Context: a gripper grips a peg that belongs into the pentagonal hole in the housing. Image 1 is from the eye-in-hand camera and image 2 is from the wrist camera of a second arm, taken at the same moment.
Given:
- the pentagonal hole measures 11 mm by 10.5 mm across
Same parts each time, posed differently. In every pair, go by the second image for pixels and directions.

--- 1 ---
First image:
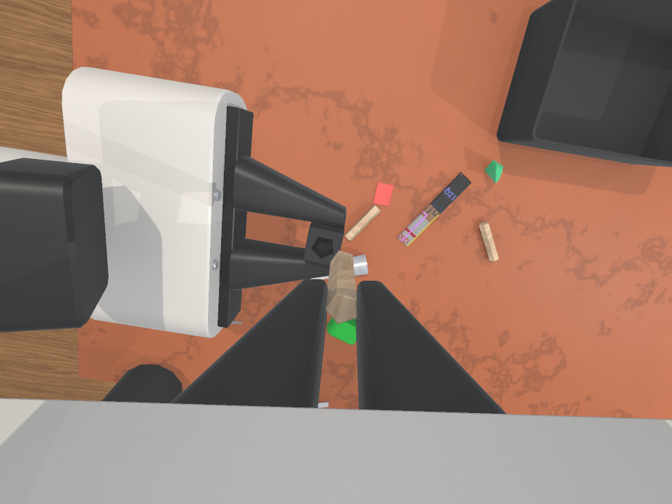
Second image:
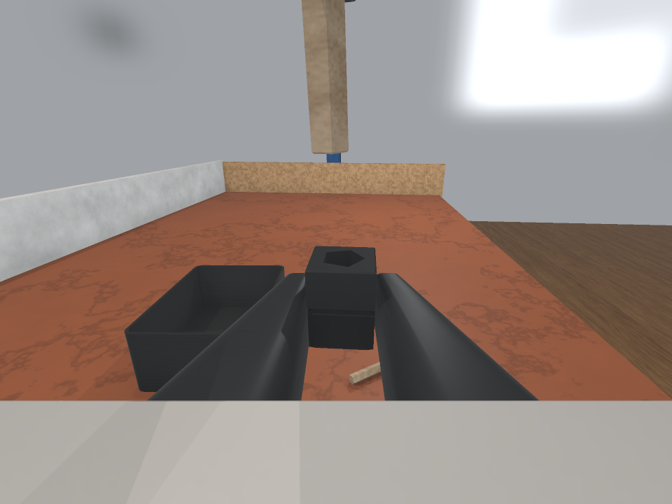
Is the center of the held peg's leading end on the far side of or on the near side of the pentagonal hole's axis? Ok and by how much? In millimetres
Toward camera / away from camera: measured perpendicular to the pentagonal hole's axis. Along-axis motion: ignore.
9 mm to the far side
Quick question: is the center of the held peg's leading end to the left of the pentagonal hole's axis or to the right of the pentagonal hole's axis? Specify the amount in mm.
3 mm left
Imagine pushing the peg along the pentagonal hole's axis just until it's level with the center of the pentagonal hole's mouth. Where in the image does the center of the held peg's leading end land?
(330, 244)
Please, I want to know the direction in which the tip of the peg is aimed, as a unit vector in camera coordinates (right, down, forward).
[0.03, 0.92, 0.38]

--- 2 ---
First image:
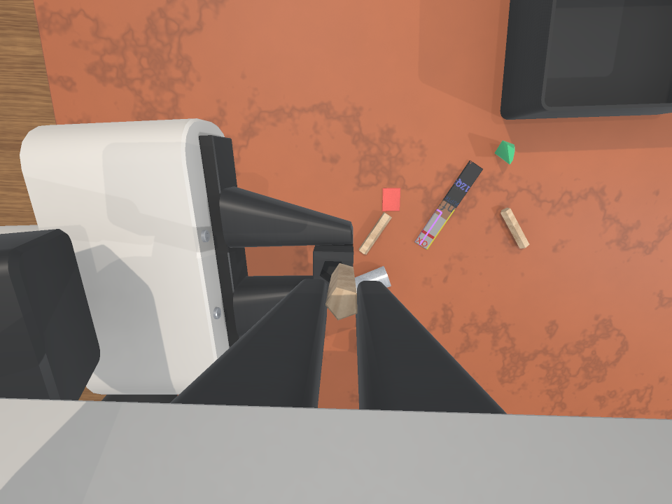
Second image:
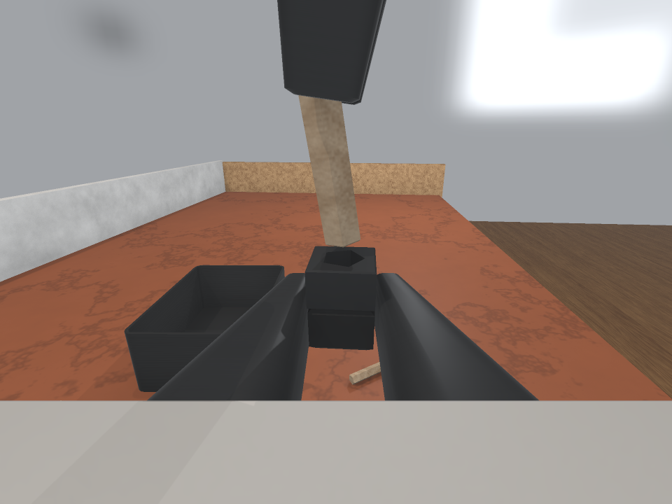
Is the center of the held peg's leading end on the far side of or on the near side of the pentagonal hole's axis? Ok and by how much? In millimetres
4 mm to the far side
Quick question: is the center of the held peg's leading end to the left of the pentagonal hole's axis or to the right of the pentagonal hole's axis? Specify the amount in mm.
0 mm
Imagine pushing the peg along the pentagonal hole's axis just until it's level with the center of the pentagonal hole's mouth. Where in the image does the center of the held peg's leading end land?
(343, 251)
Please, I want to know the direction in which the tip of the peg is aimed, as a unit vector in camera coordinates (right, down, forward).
[0.15, 0.91, 0.38]

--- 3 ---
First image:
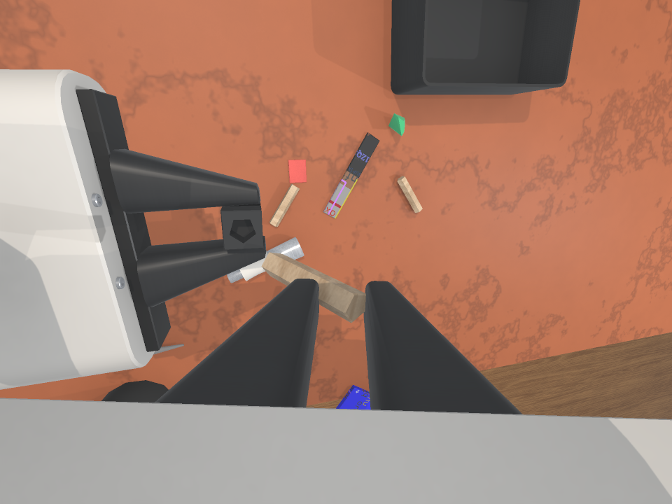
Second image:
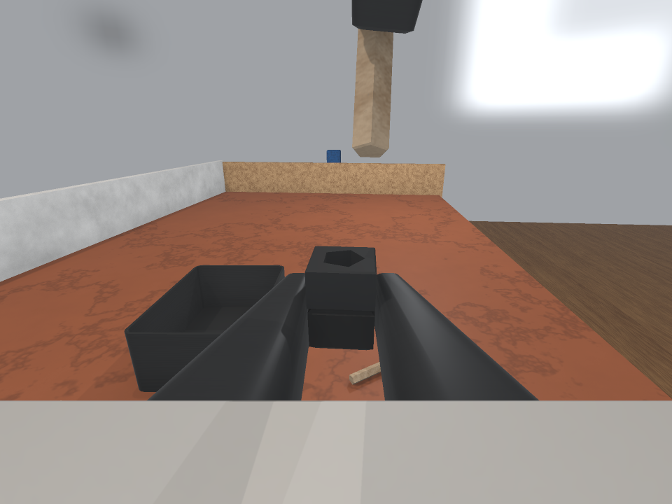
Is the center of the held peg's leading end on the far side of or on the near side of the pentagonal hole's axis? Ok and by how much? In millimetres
11 mm to the far side
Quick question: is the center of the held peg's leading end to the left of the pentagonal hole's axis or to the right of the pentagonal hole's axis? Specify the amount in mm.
7 mm right
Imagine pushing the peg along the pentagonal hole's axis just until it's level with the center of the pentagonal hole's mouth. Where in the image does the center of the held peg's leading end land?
(367, 243)
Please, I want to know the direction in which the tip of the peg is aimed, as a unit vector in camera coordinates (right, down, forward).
[-0.05, 0.99, -0.10]

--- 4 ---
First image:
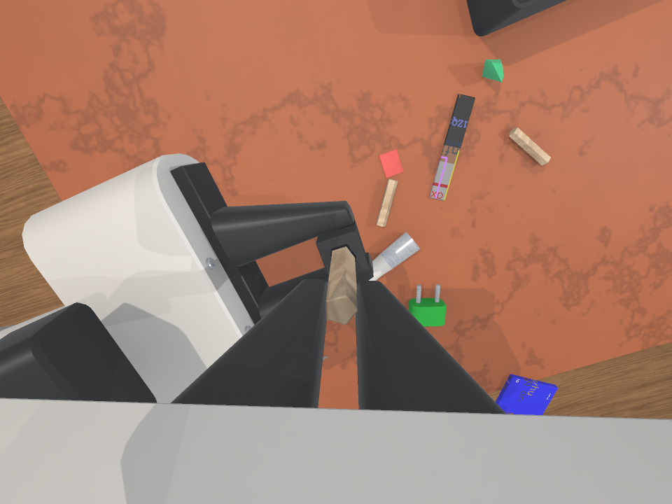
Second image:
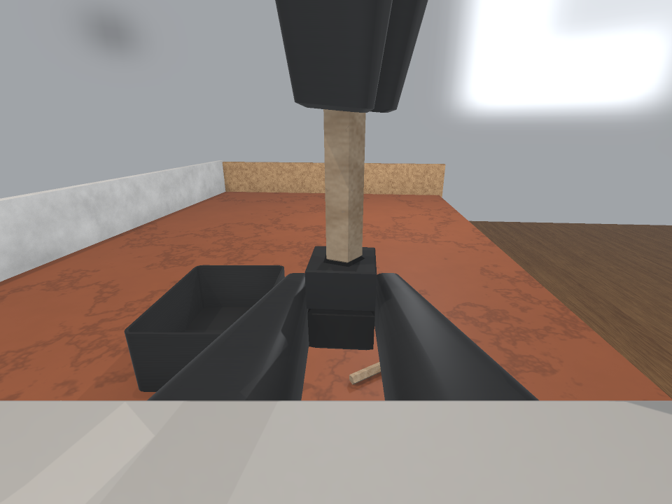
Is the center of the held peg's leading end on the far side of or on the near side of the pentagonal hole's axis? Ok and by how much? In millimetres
0 mm
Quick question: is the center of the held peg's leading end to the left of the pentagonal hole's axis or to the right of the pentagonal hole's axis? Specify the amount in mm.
0 mm
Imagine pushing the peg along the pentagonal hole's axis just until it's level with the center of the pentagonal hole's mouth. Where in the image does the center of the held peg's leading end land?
(343, 257)
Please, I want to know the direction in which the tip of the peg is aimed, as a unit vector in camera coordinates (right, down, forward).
[0.00, 0.92, 0.39]

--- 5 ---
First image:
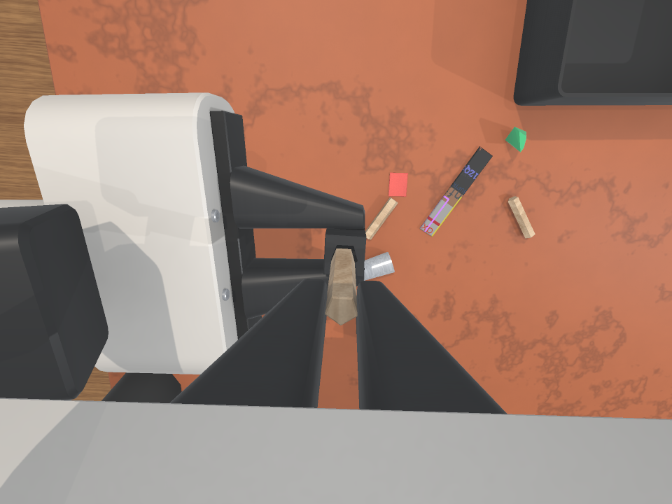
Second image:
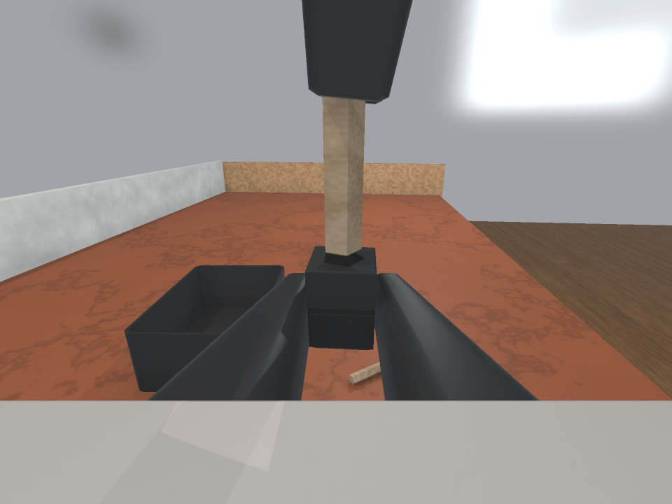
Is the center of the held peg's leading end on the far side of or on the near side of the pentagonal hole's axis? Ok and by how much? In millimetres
1 mm to the near side
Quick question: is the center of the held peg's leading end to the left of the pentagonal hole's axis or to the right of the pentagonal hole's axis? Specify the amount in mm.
0 mm
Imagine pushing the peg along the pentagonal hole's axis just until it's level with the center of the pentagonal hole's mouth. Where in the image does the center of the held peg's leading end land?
(342, 258)
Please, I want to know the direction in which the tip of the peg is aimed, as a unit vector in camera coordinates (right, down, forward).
[0.00, 0.92, 0.38]
